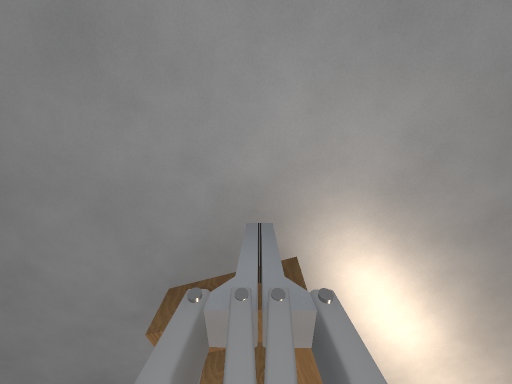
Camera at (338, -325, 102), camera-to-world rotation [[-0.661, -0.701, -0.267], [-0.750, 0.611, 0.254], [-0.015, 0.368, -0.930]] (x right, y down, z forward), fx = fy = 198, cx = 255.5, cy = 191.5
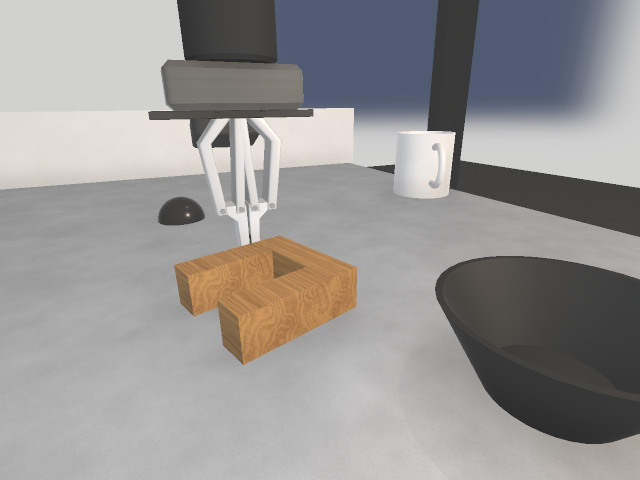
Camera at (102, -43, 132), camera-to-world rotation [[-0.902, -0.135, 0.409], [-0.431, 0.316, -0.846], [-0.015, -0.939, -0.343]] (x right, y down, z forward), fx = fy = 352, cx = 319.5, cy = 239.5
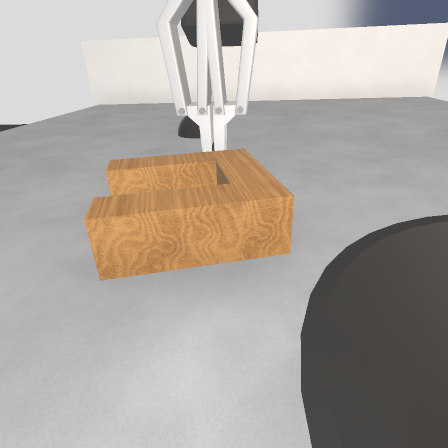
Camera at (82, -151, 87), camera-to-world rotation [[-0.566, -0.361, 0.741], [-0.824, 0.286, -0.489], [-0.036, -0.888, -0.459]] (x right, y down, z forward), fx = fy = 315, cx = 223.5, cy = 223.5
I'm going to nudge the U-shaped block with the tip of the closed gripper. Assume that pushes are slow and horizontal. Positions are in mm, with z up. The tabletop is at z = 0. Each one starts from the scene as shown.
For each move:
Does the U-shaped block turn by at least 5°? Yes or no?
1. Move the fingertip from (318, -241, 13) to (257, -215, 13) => Yes
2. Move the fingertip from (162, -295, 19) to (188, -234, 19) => Yes
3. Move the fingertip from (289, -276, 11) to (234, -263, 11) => Yes
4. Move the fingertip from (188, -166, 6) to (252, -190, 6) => Yes
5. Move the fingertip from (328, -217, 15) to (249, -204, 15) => Yes
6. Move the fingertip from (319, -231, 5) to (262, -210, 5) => Yes
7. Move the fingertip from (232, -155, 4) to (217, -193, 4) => Yes
